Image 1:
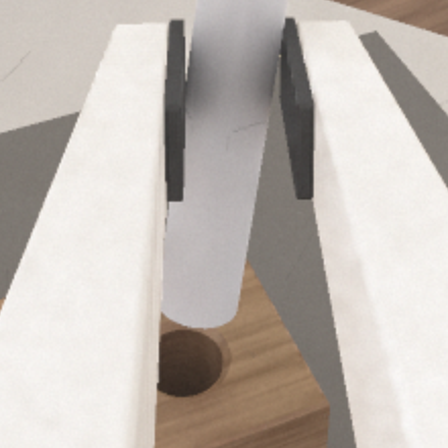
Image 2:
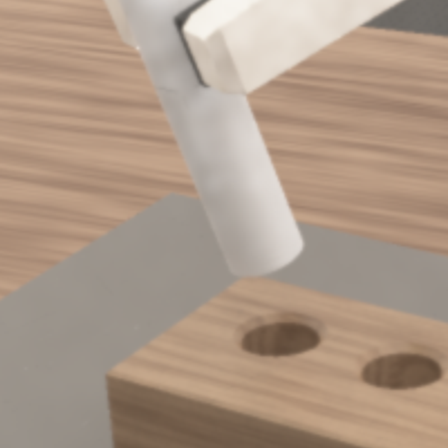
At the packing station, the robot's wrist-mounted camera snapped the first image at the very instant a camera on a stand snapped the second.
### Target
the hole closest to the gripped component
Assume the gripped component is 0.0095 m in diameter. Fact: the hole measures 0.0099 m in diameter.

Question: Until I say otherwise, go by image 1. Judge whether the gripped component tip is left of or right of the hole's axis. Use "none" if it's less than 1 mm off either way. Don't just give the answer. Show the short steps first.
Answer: Tip at (197, 302), hole at (182, 357)
Gap along the axis ≈ 10.1 mm
Pushed straight in, it lands at (198, 356)
Its miss has a component of 15.5 px right
Scale that way ≈ 8.21 px/mm
Offset = 15.5 / 8.21 = 1.9 mm
=> Right
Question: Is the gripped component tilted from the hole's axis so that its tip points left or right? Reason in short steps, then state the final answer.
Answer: Tip at (197, 302)
30 mm back along its center line: (231, 72)
If it were straight, that would be at (192, 110)
The difference has a component of 42.0 px right
At about 9.53 px/mm, that's 42.0 / 9.53 = 4.4 mm
Its top leans asin(4.4 / 30) = 8° that way, so its tip points left
=> Left
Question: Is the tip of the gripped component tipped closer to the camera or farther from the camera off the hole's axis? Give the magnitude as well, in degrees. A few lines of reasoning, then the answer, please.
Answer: If it were straight, the gripped component would be seen about 39° from end-on
It's seen about 54° from end-on
Its top leans 54 - 39 = 15° farther from the camera, so its tip points closer to the camera
=> Closer, 15°
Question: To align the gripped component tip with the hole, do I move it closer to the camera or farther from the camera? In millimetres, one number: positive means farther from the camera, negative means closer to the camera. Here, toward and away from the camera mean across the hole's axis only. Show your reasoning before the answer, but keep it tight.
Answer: Image 1: tip at (197, 302), hole at (182, 357)
Image 2: tip at (266, 255), hole at (280, 334)
Let g be the gap along the axis, d the offset away from image 1's camera, and s the offset to the right in image 1
s ≈ 1.9 mm
In image 1 it looks 6.1 mm out along the axis: 0.6 g + 0.8 d - 0.01 s = 6.1
In image 2 it looks 9.7 mm out along the axis: 0.89 g - 0.26 d + 0.38 s = 9.7
Solving: g = 10.1 mm, d = 0.1 mm
=> -0.1
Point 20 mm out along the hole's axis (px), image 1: (178, 245)
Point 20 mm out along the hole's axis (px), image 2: (270, 186)
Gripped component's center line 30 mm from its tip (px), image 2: (178, 38)
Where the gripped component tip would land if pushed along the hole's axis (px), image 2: (271, 328)
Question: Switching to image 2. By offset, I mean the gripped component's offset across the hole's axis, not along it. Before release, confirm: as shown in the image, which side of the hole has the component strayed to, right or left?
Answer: Left
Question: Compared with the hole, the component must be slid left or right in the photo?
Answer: Right
